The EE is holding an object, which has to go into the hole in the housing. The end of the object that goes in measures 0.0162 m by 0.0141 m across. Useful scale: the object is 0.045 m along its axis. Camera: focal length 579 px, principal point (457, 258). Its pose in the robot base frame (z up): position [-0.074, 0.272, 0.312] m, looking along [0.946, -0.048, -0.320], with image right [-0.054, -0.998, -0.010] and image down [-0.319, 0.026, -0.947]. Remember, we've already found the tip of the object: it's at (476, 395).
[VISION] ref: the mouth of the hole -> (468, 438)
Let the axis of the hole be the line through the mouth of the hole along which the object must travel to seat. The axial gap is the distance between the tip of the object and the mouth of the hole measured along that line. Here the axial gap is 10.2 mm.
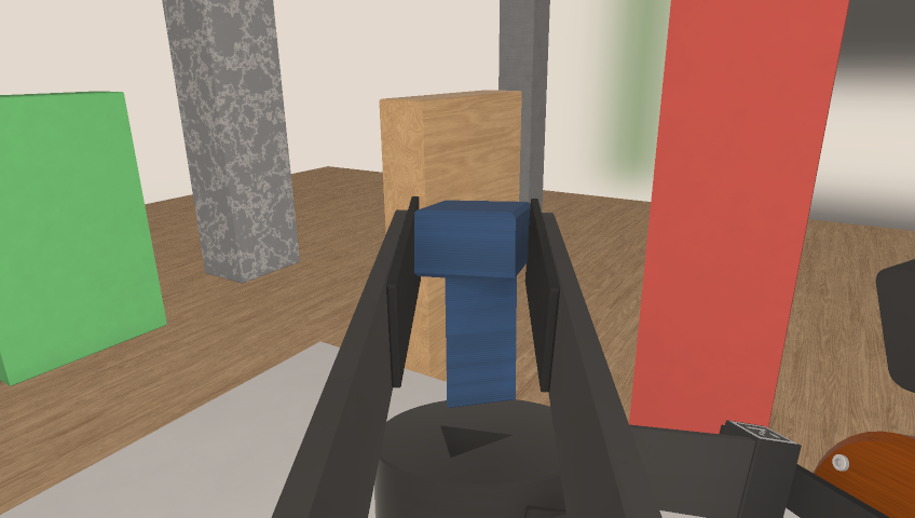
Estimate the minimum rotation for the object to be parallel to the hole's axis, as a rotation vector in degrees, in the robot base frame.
[0, 6, 0]
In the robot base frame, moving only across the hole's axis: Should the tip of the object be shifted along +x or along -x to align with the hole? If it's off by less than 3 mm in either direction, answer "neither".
neither
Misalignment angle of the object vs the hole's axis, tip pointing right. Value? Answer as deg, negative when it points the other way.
-0.7
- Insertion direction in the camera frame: [0.02, 1.00, 0.09]
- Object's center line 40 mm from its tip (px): (475, 227)
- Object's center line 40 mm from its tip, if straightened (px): (472, 225)
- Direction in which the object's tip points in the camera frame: [0.01, 0.98, 0.20]
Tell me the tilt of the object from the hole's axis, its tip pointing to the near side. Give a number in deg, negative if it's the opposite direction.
-6.5
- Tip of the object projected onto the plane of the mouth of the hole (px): (476, 437)
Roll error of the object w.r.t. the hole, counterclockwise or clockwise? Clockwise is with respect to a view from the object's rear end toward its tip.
Clockwise
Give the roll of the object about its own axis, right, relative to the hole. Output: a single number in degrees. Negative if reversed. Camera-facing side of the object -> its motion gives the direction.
-24.4
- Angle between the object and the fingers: 105.4°
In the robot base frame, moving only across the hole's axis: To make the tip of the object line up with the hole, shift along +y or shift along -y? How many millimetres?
+y, 2.1 mm
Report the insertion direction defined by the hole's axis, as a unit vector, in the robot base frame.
[-0.23, 0.00, -0.97]
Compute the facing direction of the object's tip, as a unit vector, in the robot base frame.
[-0.12, 0.00, -0.99]
